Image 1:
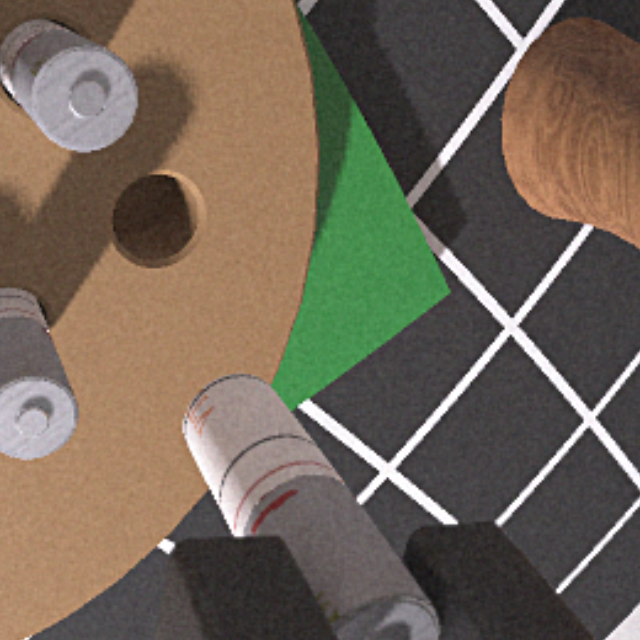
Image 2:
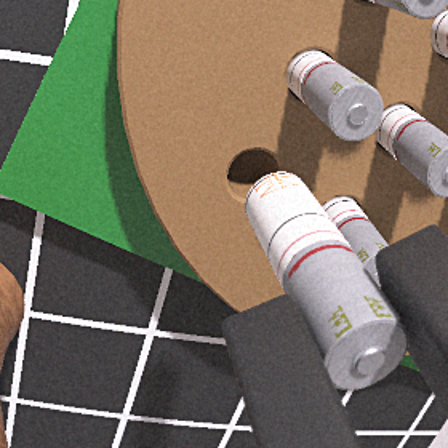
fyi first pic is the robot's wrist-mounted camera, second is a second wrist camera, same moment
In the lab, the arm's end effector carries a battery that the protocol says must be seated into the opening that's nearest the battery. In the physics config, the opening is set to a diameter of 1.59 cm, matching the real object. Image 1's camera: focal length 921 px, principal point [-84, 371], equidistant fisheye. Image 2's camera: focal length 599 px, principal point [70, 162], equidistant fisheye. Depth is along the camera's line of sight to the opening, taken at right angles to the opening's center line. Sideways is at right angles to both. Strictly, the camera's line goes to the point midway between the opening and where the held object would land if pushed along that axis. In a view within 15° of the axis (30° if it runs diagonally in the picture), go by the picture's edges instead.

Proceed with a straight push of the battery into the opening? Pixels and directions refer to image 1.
Not yet. Tilt the battery's back end 2° right and 2° down in the image, pivoting on its tip. Shift the battery 15.0 mm up in the image. Then slide it straight in.
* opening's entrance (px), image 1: [157, 219]
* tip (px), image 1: [231, 419]
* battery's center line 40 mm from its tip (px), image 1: [339, 594]
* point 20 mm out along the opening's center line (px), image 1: [192, 257]
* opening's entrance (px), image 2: [254, 176]
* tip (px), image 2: [276, 201]
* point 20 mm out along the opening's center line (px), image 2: [270, 207]
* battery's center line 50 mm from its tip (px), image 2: [368, 357]
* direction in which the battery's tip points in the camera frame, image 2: [0.01, -0.40, 0.92]
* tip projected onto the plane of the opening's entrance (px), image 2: [236, 132]
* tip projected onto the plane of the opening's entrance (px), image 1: [151, 299]
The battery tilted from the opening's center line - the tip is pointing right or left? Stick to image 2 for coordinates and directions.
left
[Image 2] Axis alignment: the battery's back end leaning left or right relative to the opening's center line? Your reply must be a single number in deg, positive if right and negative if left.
2
